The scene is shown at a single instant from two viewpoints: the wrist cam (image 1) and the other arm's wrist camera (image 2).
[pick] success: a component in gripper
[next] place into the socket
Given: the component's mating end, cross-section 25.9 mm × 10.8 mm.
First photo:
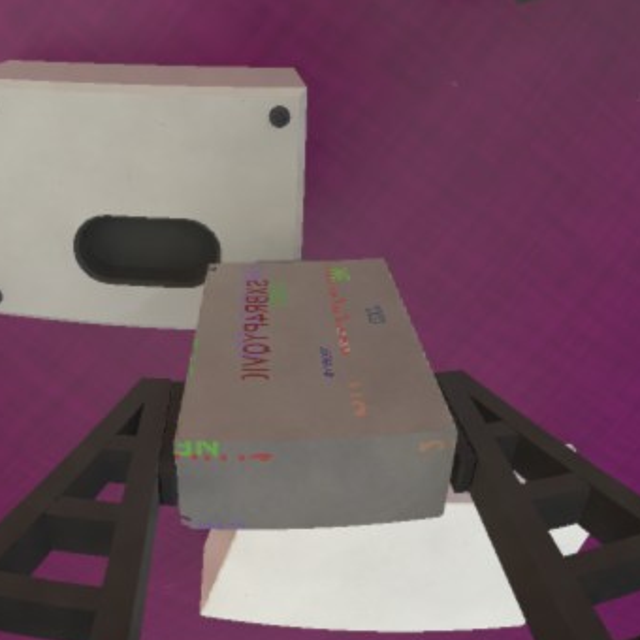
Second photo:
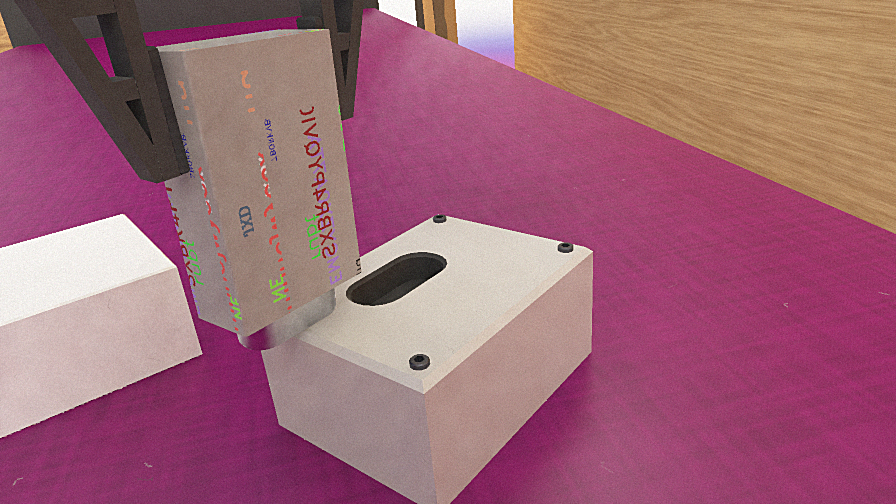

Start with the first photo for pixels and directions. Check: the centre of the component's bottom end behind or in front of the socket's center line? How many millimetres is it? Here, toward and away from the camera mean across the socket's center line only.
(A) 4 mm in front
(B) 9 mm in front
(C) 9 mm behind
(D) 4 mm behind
D
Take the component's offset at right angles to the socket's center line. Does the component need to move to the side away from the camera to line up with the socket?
No
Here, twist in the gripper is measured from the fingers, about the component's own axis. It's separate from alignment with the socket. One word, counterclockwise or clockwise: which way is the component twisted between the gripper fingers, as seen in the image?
counterclockwise
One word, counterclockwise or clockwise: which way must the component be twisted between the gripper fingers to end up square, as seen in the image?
clockwise
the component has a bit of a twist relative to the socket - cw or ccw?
ccw
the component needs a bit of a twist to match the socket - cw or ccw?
cw
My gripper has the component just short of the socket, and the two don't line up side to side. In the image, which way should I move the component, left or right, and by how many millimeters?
Left, 31 mm
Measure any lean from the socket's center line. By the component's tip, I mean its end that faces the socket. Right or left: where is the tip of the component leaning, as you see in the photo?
right
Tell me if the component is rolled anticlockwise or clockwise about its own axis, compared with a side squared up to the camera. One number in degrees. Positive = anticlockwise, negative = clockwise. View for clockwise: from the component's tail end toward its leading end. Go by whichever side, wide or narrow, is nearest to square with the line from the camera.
-5
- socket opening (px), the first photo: x=146, y=252
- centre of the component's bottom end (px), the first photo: x=295, y=281
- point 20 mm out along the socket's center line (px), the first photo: x=132, y=293
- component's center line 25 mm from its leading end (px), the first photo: x=301, y=341
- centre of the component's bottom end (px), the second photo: x=290, y=323
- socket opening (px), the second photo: x=398, y=276
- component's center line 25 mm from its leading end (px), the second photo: x=271, y=224
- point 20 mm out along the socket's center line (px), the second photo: x=388, y=205
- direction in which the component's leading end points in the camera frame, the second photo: [0.07, 0.91, 0.40]
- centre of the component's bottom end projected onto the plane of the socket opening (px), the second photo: x=290, y=326
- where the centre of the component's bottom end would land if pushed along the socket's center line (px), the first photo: x=295, y=280
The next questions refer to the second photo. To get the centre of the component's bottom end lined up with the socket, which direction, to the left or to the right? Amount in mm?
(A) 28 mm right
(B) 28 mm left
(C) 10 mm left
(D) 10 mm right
A
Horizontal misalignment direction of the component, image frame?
left
